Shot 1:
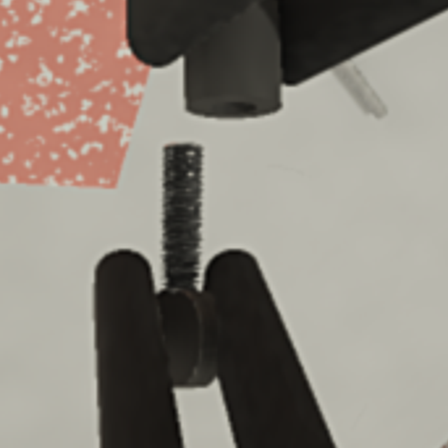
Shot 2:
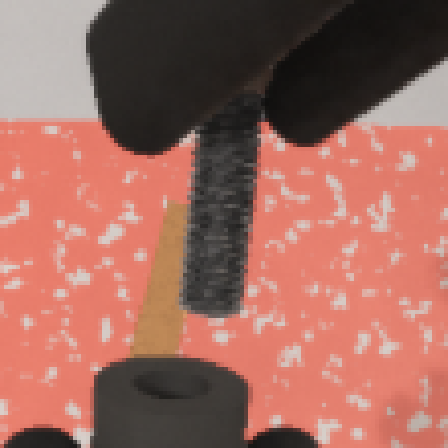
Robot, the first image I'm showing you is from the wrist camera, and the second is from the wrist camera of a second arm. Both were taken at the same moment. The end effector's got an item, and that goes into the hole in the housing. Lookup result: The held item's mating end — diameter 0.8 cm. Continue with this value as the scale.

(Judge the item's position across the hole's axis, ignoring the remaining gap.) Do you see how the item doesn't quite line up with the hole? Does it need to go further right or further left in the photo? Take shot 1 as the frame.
It needs to go further right.
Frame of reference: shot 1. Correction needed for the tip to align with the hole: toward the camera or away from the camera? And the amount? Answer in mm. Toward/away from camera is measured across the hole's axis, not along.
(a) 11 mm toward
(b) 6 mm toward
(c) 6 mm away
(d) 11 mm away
b
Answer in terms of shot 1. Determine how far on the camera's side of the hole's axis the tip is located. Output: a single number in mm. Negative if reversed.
-6
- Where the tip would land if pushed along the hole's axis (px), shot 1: (183, 115)
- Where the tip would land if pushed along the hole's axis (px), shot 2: (206, 354)
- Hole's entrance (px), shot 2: (171, 384)
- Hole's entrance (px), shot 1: (233, 108)
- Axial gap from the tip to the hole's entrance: 6 mm
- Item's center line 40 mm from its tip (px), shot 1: (177, 367)
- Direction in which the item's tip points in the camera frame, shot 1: [0.04, -0.98, 0.17]
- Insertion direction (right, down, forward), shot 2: [-0.02, 0.95, 0.32]
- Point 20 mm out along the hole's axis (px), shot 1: (234, 220)
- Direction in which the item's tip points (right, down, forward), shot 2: [-0.05, 0.94, 0.35]
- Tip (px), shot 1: (183, 146)
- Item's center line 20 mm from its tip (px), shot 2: (227, 139)
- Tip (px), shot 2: (210, 307)
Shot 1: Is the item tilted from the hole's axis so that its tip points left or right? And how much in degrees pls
Right, 1 degree
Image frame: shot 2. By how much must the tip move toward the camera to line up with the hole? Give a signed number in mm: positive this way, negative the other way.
10
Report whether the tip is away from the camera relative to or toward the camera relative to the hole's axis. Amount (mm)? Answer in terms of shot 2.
Away, 10 mm
